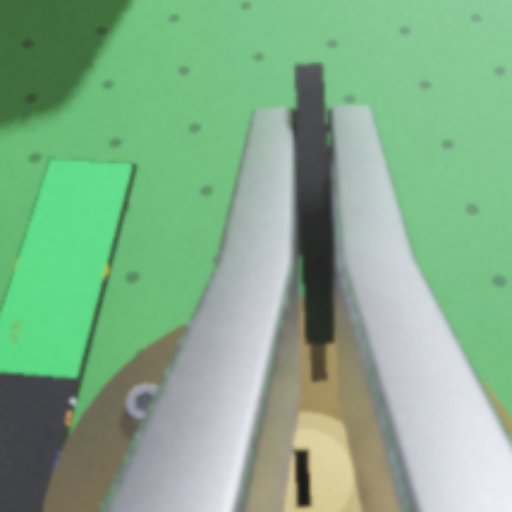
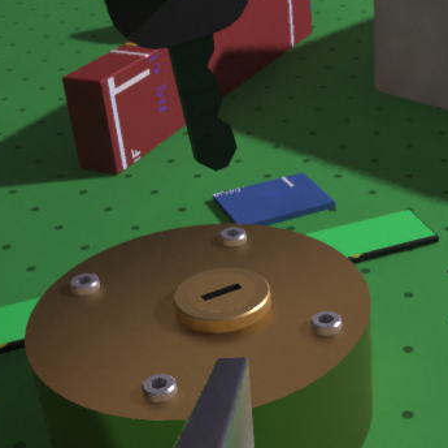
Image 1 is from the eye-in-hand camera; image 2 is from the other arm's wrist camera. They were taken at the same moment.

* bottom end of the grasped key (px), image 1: (318, 359)
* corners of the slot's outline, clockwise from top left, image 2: (200, 296), (237, 283), (242, 288), (204, 301)
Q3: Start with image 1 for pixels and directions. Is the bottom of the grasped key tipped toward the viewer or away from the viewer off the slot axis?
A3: away
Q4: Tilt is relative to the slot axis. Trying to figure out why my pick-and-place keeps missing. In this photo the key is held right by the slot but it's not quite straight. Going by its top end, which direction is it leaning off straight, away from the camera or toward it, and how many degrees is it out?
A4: Toward the camera, 6°
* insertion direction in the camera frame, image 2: [0.03, 0.85, 0.53]
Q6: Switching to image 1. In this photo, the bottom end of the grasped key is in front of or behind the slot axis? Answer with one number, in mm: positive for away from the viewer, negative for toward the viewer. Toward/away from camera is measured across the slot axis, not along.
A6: +1.4
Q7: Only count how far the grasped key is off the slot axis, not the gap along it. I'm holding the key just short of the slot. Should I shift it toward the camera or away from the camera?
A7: I should shift it toward the camera.
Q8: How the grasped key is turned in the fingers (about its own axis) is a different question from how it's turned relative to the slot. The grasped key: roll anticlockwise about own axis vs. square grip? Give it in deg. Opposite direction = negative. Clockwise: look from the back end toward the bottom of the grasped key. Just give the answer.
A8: +1
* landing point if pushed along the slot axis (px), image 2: (234, 296)
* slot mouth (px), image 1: (302, 477)
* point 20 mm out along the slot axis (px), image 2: (210, 205)
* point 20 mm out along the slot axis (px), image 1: (296, 407)
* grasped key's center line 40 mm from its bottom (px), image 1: (313, 191)
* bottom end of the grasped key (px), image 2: (219, 167)
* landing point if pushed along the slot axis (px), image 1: (324, 466)
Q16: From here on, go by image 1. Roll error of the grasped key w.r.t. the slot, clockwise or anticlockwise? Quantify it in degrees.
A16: clockwise, 1°
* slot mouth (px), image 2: (221, 292)
